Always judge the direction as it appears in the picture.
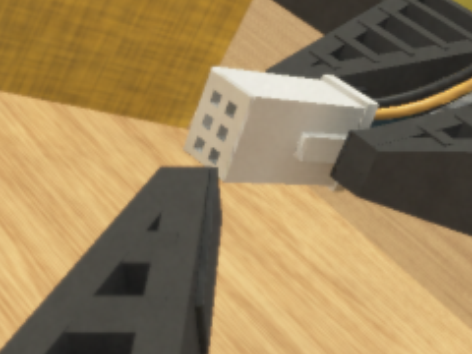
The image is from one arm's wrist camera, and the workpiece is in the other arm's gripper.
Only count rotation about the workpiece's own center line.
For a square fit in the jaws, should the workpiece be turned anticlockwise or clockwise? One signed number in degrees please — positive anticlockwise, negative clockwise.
-4
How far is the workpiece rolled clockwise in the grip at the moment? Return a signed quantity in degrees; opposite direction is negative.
-4
